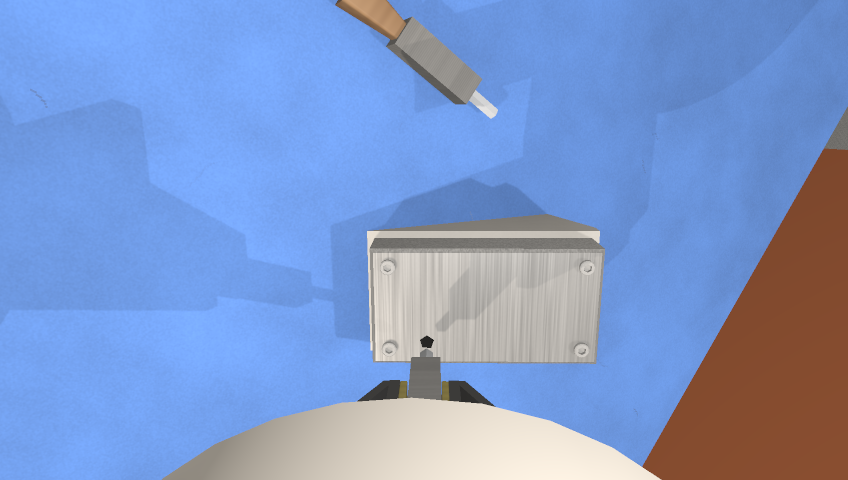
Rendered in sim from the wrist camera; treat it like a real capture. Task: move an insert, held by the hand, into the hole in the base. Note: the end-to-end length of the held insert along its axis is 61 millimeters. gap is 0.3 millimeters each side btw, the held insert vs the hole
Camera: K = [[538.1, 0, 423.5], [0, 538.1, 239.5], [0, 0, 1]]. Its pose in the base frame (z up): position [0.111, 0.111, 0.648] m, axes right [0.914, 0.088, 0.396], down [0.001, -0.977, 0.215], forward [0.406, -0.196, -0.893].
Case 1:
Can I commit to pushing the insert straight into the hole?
Yes. It's lined up and straight, so slide it straight in.
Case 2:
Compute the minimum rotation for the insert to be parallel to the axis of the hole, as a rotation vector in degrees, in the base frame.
[0, 0, 0]
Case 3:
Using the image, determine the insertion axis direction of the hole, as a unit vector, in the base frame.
[0.41, 0.04, -0.91]
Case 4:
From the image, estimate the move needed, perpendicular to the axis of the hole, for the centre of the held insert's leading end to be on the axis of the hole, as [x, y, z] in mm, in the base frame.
[0.0, 0.0, 0.0]
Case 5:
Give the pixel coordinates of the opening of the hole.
(426, 342)
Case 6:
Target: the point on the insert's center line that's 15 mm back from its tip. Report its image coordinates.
(425, 378)
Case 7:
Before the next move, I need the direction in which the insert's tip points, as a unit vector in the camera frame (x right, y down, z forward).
[0.02, -0.24, 0.97]
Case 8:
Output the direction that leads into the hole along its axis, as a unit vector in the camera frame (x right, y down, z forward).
[0.02, -0.24, 0.97]
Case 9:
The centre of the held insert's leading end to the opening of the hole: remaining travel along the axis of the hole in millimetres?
8.5 mm
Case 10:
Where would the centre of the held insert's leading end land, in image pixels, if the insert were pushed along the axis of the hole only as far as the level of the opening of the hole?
(426, 342)
